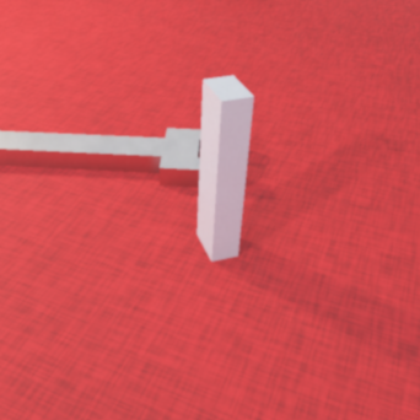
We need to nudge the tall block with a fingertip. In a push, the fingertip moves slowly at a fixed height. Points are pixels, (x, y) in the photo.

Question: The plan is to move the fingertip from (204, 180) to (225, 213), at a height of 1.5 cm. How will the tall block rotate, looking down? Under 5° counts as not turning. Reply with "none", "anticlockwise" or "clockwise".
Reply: clockwise
